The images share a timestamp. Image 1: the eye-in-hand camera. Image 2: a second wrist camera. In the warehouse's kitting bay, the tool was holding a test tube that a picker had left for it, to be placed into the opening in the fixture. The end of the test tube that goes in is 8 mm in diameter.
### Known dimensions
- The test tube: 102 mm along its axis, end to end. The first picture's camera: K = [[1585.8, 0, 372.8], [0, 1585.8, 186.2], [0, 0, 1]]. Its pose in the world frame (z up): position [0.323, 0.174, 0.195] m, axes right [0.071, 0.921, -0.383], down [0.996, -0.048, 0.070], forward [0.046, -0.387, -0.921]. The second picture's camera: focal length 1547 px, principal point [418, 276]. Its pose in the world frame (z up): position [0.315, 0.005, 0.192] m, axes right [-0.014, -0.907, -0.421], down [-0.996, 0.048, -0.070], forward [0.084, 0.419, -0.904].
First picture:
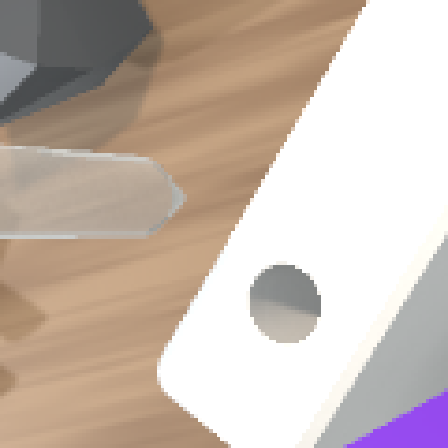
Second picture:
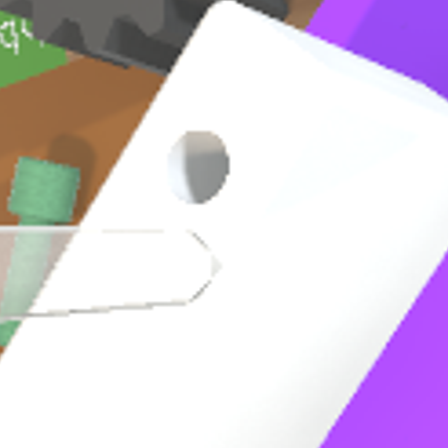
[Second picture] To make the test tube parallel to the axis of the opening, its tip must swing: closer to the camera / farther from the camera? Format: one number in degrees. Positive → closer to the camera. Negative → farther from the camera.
+3

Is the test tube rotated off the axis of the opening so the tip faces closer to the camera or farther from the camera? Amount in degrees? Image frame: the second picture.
farther, 3°

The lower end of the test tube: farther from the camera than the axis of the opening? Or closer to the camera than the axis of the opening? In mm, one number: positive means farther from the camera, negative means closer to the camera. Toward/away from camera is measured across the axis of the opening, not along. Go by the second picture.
-9.9

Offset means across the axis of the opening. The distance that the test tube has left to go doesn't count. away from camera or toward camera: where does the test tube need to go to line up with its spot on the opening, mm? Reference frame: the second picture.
away from camera, 9.9 mm

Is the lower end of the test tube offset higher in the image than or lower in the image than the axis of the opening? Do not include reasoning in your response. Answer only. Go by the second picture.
lower

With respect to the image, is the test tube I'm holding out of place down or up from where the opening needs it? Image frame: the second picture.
down

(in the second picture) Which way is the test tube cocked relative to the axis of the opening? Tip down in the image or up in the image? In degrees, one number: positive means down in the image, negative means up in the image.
-5
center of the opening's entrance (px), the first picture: [284, 304]
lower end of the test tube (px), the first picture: [176, 198]
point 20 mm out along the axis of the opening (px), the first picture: [191, 333]
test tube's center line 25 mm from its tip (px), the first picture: [26, 192]
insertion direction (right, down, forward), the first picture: [0.38, -0.07, 0.92]
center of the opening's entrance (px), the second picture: [196, 166]
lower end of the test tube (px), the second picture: [213, 265]
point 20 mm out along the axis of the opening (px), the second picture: [87, 140]
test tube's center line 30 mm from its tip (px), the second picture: [37, 272]
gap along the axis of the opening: 8.2 mm
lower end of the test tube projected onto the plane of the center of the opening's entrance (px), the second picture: [253, 270]
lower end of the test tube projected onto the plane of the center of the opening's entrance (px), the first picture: [214, 192]
